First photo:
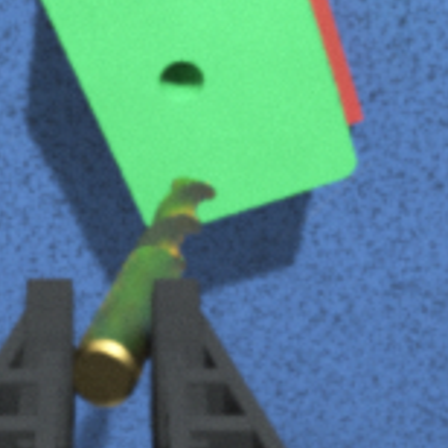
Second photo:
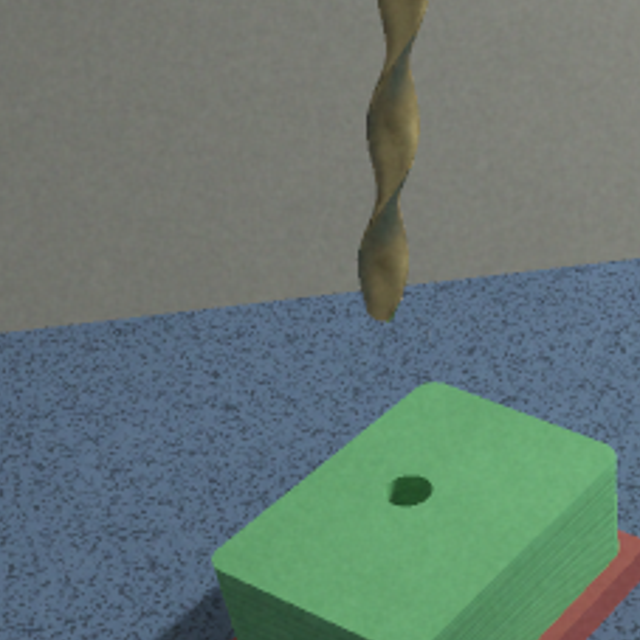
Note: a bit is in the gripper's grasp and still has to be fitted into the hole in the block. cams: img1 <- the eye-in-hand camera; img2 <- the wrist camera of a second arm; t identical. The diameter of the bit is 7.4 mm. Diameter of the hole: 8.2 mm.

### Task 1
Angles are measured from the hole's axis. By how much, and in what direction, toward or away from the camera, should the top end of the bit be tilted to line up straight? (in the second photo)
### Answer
18.5° toward the camera
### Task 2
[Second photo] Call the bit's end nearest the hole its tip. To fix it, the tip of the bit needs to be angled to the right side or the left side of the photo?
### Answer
It needs to be angled to the right side.
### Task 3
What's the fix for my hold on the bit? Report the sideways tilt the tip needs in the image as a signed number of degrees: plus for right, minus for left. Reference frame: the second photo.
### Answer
13.8°
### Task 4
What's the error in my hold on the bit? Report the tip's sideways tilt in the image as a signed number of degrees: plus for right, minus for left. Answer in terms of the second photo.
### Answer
-13.8°
